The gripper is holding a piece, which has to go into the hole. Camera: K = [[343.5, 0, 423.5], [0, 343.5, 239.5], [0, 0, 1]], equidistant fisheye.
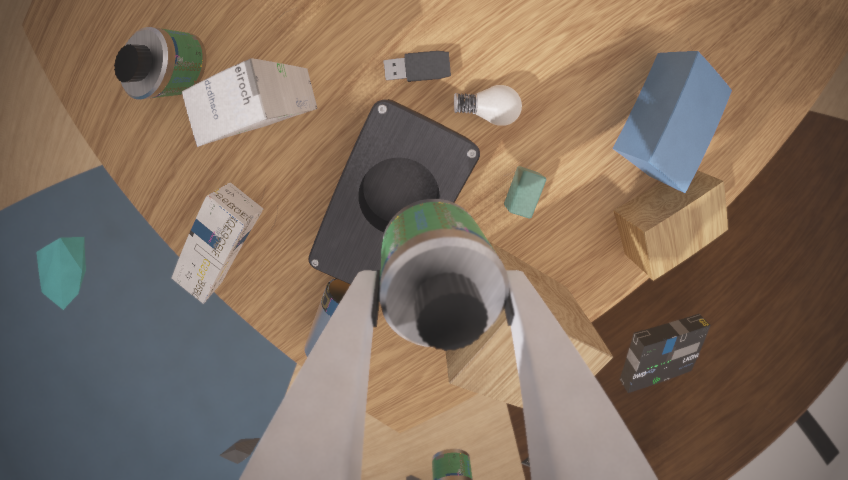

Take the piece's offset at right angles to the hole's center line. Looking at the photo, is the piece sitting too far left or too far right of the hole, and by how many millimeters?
Too far right, 16.3 mm
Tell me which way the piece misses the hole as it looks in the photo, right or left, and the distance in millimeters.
Right, 16.3 millimeters
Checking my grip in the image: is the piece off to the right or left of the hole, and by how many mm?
Right, 16.3 mm
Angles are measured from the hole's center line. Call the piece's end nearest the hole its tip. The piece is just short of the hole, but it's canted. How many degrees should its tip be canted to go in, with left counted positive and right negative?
-4°
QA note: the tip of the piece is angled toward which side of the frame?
Left
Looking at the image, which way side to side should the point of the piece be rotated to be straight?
Right
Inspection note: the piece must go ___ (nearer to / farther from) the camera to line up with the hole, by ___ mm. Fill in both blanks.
Nearer to, 7.6 mm
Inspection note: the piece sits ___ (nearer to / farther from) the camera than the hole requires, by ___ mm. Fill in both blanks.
Farther from, 7.6 mm
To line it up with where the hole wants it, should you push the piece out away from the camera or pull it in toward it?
Pull in
